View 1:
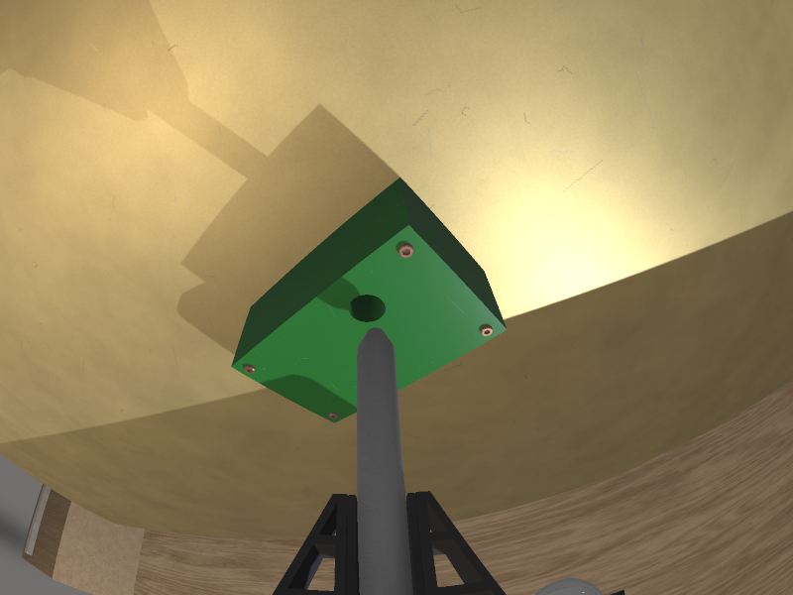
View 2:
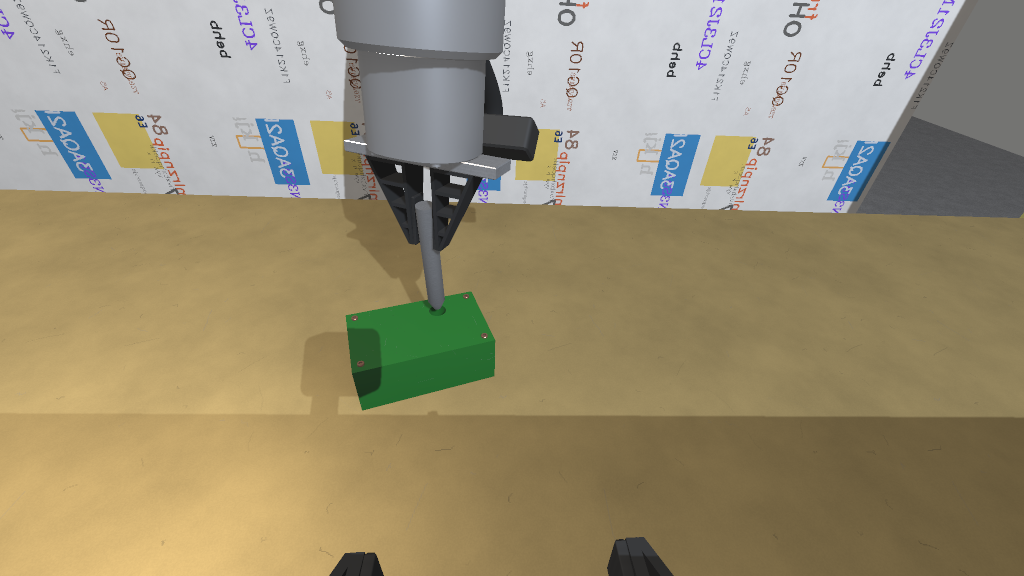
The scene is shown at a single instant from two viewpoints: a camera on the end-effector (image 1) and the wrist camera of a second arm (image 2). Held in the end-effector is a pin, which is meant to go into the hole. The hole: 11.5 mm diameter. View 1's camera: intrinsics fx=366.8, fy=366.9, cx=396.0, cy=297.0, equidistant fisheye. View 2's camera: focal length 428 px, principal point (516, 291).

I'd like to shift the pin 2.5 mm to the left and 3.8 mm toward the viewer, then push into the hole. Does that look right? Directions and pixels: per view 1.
No. Tilt the pin's tail end 3° toward the viewer, pivoting on its tip. Then make that move, and guide it straight in.
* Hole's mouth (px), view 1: (367, 308)
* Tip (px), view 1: (375, 333)
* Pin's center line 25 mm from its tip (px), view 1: (377, 405)
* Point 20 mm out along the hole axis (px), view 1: (366, 358)
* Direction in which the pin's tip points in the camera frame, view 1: [-0.06, -0.69, 0.72]
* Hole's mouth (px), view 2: (437, 310)
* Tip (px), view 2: (437, 306)
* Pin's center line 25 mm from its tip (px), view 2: (433, 277)
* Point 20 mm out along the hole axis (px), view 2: (435, 287)
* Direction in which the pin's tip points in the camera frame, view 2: [-0.03, 0.77, 0.64]
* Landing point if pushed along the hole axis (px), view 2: (438, 314)
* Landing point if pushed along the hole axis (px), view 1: (375, 317)

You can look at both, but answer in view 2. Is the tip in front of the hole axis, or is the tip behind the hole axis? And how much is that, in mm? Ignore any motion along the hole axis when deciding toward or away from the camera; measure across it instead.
4.5 mm in front

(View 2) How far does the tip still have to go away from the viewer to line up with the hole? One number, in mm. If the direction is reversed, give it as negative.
4.5
